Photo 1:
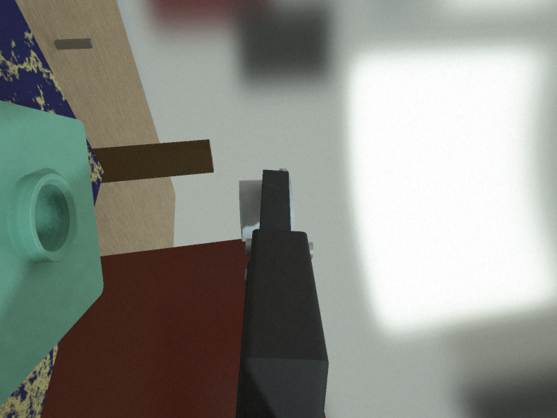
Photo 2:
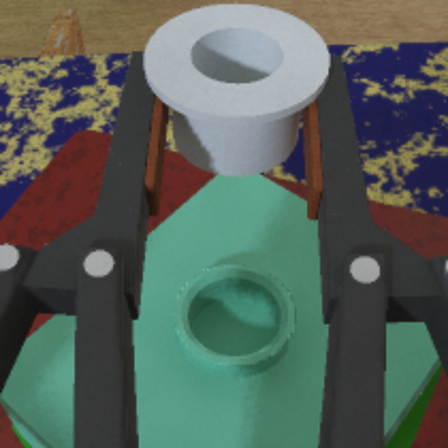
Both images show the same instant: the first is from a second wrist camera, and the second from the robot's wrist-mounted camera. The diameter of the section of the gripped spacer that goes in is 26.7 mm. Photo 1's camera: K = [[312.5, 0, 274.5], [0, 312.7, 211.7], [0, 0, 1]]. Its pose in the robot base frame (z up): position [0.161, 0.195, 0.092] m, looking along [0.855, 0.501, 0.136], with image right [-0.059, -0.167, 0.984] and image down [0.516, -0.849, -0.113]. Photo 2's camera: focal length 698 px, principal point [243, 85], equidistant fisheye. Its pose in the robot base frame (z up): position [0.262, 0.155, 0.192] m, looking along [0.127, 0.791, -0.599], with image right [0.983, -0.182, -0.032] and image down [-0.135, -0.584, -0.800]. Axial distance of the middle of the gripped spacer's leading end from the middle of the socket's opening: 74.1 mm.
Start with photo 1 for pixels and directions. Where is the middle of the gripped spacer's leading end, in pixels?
[240, 210]

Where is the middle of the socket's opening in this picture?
[58, 217]

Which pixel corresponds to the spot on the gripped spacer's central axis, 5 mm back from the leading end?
[252, 210]

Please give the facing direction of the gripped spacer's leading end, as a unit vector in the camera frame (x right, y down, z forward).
[-0.99, 0.04, -0.14]

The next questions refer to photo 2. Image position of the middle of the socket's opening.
[234, 312]

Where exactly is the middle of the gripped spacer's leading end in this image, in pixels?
[235, 130]

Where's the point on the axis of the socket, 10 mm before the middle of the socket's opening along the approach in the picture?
[235, 293]

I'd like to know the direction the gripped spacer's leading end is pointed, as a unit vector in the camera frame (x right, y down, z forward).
[-0.02, 0.77, 0.64]

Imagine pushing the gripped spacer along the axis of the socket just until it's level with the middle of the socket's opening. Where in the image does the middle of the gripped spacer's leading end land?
[231, 315]

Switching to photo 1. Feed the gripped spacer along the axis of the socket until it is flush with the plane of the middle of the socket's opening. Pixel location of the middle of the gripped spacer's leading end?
[56, 218]

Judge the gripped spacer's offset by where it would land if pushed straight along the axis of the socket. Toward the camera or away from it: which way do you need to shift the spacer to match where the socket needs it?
Away

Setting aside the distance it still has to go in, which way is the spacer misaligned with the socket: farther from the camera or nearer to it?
Nearer
